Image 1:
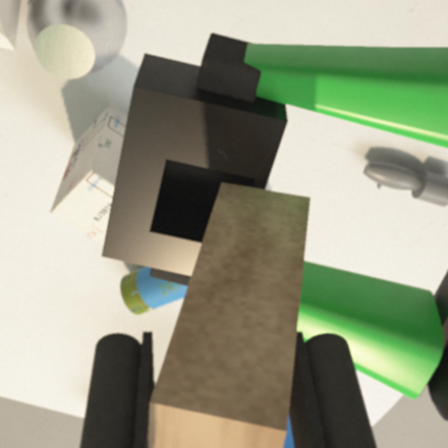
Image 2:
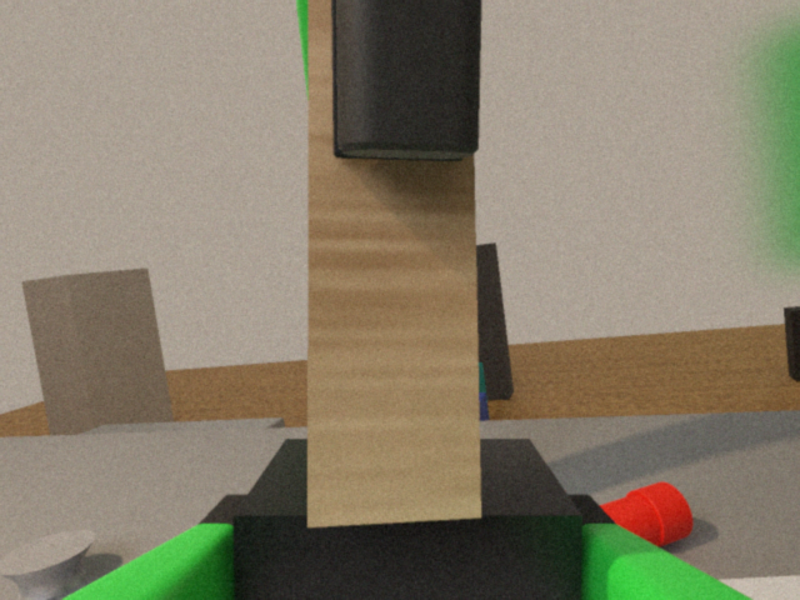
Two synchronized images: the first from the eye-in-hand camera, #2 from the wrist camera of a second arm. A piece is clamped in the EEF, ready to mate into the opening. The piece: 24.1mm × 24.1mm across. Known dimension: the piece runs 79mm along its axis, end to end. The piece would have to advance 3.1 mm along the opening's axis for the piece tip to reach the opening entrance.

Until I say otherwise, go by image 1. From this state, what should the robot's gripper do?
Swing the piece's rear end 8° right, pivoting on its tip. Roll it 8° clockwise, as seen from its rear end. Move the piece 16.8 mm left and 4.2 mm toward the camera. Then slide it straight in.
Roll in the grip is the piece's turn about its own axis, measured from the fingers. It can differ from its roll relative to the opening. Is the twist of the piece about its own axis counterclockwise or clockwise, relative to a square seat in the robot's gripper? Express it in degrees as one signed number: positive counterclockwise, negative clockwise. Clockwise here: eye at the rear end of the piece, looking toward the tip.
-4
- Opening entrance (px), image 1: (200, 206)
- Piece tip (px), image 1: (260, 226)
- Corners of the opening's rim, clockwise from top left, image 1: (166, 158), (255, 178), (232, 250), (149, 231)
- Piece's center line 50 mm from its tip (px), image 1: (234, 350)
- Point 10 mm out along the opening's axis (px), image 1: (198, 226)
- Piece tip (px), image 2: (386, 499)
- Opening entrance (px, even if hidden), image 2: (391, 478)
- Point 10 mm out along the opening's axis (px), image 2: (391, 425)
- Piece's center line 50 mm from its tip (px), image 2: (384, 187)
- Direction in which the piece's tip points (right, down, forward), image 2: [0.01, 1.00, -0.07]
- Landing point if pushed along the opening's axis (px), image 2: (386, 518)
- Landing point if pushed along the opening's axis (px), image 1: (260, 220)
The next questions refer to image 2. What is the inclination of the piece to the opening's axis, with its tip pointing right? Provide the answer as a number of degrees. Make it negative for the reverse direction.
0
